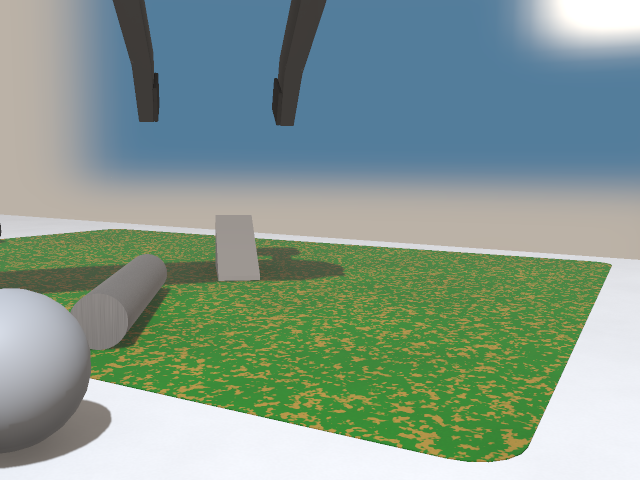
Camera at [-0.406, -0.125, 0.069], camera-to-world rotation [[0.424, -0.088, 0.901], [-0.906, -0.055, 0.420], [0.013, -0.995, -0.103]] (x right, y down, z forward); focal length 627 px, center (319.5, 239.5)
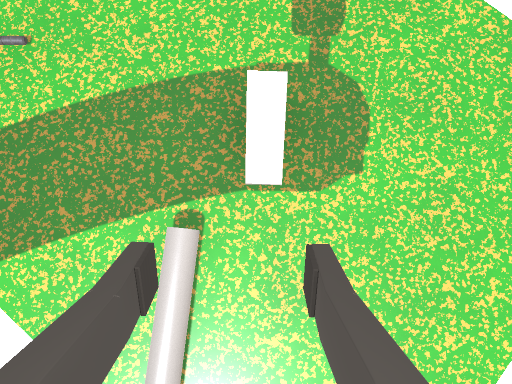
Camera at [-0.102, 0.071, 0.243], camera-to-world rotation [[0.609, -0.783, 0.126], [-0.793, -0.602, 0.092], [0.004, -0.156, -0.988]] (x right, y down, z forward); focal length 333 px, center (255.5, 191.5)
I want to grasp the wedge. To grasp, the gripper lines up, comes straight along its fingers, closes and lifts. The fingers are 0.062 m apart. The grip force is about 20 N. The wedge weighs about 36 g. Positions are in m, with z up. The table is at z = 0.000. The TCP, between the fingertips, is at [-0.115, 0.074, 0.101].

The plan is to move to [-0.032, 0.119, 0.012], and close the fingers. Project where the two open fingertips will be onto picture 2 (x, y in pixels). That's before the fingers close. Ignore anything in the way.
[218, 125] and [303, 126]

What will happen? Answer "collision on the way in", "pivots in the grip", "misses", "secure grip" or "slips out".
secure grip

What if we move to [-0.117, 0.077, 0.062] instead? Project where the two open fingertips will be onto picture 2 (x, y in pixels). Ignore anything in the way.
[169, 260] and [286, 261]
